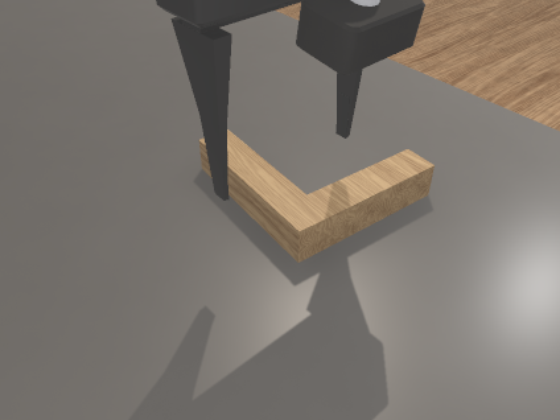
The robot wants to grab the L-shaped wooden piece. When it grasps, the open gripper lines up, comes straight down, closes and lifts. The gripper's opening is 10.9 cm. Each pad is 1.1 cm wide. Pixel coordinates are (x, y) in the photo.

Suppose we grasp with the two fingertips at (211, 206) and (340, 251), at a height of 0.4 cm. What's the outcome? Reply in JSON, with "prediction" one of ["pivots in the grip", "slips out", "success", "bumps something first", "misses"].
{"prediction": "slips out"}
